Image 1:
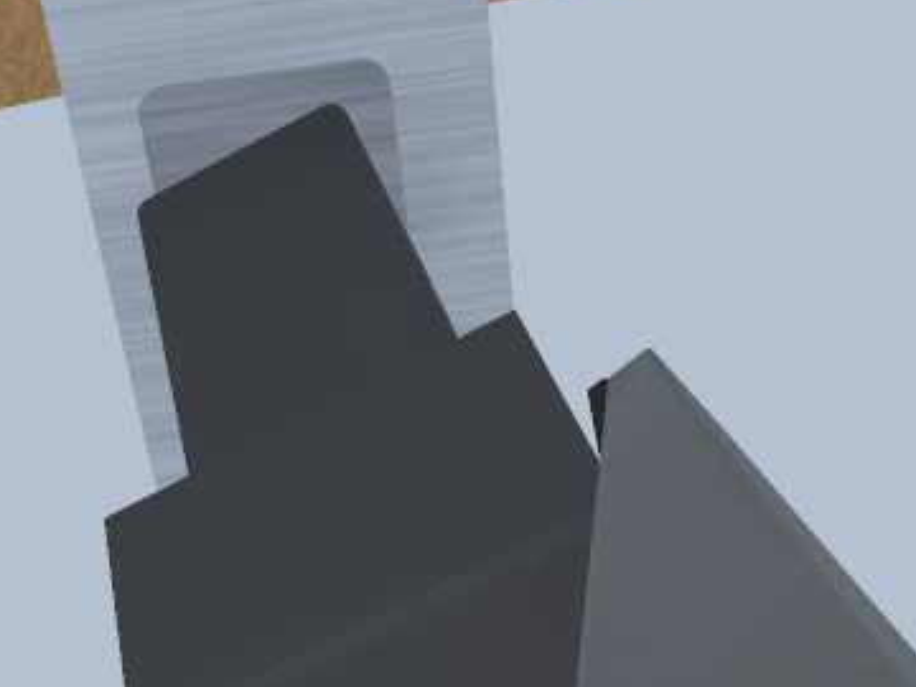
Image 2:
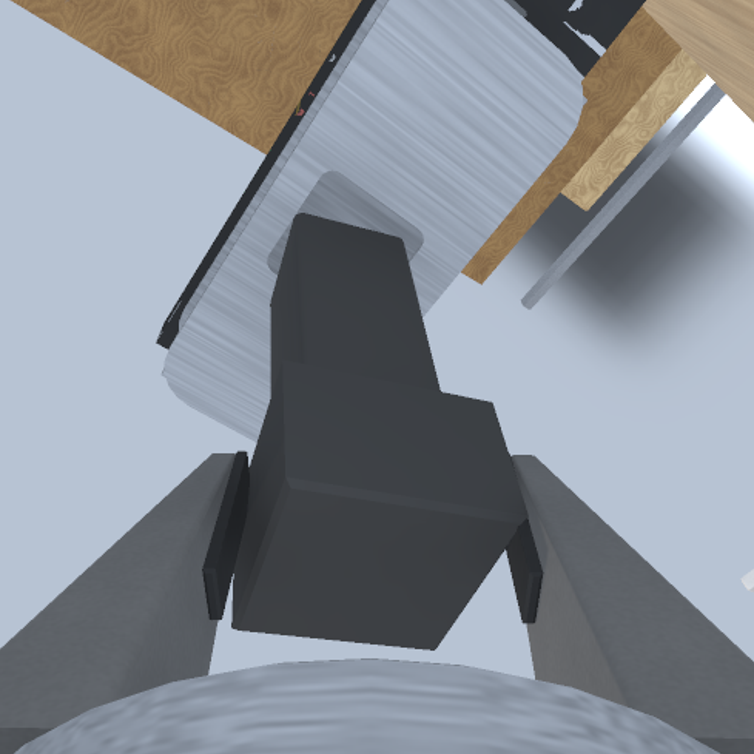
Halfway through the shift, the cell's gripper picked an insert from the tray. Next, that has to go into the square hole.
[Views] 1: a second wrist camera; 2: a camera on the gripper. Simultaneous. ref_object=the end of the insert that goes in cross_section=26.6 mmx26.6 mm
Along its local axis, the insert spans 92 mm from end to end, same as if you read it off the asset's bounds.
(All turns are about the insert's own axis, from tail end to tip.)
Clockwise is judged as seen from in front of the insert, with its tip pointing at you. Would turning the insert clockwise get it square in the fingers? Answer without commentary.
yes
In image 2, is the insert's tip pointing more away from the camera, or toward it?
away
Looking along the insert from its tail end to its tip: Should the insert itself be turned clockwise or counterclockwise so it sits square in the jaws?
counterclockwise
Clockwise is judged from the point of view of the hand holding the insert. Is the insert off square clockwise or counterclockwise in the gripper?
clockwise
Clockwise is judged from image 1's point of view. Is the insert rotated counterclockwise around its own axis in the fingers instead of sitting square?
no
